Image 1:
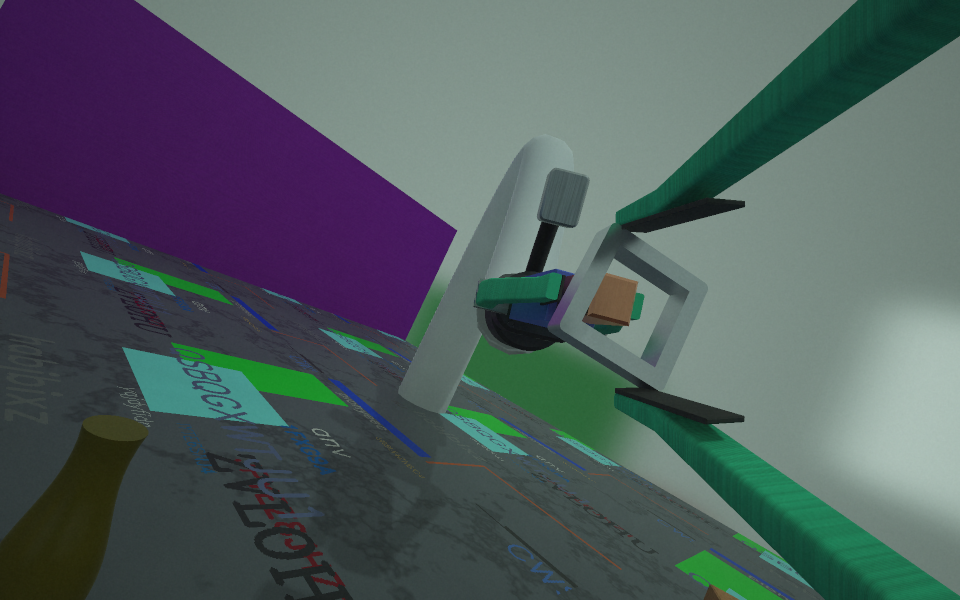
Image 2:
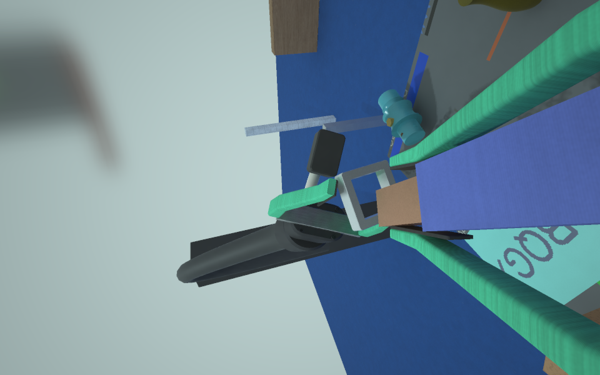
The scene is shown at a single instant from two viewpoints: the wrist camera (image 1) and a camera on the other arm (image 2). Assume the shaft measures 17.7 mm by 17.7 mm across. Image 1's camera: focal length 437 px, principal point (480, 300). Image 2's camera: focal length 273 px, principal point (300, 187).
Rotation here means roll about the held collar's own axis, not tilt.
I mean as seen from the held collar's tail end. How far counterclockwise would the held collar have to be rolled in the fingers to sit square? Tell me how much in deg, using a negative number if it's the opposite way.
+31
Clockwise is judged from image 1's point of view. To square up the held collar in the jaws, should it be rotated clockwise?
no
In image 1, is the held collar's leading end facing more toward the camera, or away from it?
away
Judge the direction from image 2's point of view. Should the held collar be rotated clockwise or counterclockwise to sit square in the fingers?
clockwise
